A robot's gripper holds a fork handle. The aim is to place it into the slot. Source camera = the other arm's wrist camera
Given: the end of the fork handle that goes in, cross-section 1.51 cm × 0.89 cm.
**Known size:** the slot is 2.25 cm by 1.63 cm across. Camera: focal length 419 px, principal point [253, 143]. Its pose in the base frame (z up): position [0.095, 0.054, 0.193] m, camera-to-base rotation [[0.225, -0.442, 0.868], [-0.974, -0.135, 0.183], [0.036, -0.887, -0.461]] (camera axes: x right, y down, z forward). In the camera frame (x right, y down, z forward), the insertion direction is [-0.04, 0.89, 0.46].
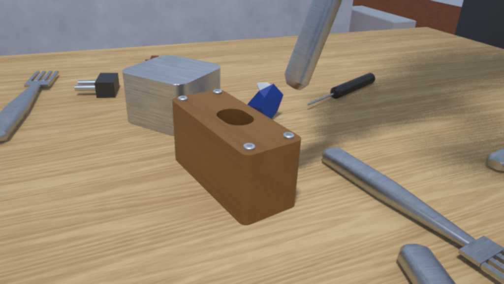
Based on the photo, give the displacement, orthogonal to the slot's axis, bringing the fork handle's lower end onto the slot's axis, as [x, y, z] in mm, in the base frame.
[-4.9, 28.7, 0.0]
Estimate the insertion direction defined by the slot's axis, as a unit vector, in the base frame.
[0.00, 0.00, -1.00]
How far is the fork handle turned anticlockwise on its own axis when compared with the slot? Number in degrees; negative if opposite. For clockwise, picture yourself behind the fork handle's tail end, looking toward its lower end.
-2
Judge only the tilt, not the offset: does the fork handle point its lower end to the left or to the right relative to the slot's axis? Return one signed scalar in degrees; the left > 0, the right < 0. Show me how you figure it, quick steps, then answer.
Lower end at [293, 86]
30 mm back along its center line: [316, 28]
If it were straight, that would be at [298, 25]
The difference has a component of 18.1 px to the right
At about 2.13 px/mm, that's 18.1 / 2.13 = 8.5 mm
Its tail end leans asin(8.5 / 30) = 16° that way, so its lower end points to the left
Answer: +16
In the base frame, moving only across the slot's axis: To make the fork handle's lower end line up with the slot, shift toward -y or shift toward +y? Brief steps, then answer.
Move to the right ≈ -29.1 mm, along [0.18, -0.98, 0.00]
Move away from the viewer ≈ 0.4 mm, along [0.98, 0.18, 0.00]
y: -29.1 × -0.98 + 0.4 × 0.18 = 28.6 mm
Answer: +y
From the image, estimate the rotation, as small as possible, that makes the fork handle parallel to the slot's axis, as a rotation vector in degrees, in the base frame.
[-15, -8, 0]
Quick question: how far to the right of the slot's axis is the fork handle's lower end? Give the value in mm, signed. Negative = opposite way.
+29.1
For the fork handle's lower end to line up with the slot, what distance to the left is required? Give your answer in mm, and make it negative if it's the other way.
+29.1
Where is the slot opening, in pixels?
[235, 116]
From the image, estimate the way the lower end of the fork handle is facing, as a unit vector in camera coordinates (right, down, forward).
[-0.32, 0.87, 0.37]
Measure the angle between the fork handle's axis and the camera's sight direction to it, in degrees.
78
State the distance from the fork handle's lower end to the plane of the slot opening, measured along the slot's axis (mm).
18.2
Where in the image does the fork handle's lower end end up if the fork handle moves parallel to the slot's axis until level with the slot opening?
[290, 119]
